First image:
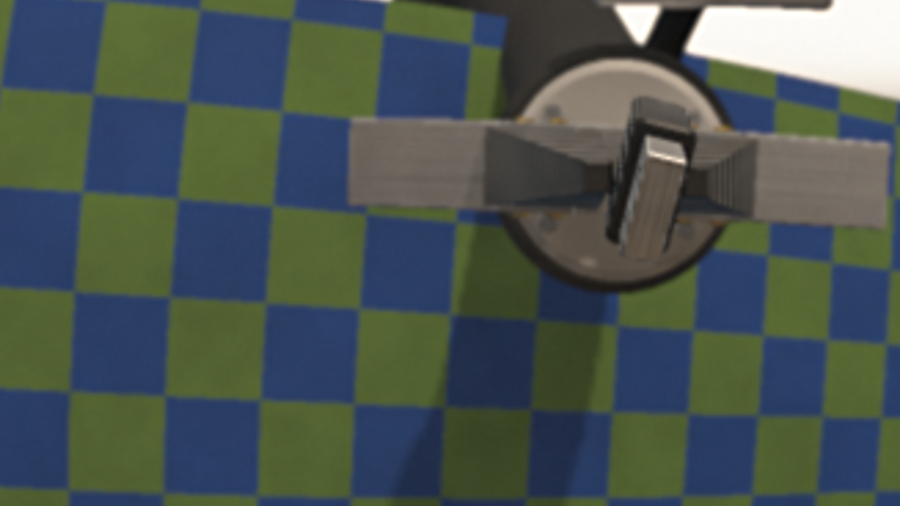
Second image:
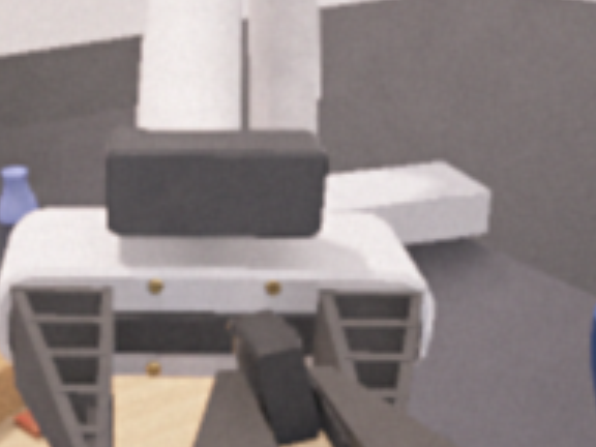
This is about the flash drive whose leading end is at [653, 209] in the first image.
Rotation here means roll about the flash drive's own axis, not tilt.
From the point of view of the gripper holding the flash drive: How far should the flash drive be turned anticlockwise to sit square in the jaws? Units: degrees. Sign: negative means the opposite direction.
-11.0
